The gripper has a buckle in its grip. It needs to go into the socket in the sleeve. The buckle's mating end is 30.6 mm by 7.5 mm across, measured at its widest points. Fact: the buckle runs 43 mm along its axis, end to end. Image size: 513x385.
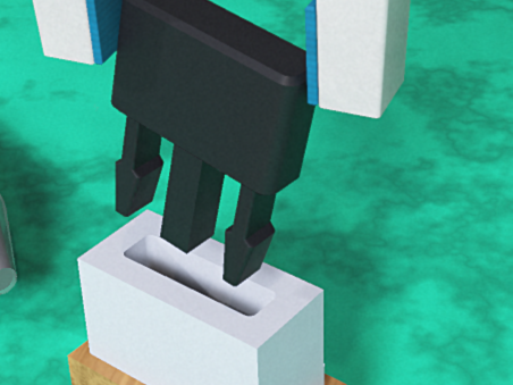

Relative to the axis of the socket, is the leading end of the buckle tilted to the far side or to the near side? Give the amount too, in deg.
Far side, 3.8°
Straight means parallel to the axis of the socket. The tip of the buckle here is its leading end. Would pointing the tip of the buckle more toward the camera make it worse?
No
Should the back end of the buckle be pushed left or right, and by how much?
Left, 10.6°
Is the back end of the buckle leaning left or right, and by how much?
Right, 10.6°
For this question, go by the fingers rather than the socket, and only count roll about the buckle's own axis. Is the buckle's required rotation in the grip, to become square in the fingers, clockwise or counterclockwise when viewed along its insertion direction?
Counterclockwise
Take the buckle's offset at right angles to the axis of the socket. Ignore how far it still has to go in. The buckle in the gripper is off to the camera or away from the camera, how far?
To the camera, 6 mm.
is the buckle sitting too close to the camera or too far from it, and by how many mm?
too close to the camera, 6 mm
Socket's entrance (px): (197, 273)
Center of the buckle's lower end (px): (186, 238)
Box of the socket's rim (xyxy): [120, 233, 279, 318]
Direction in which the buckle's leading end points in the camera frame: [-0.15, 0.81, 0.57]
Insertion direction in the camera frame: [0.04, 0.85, 0.53]
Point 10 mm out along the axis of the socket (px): (194, 229)
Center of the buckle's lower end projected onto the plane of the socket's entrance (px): (190, 295)
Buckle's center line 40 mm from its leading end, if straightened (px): (171, 33)
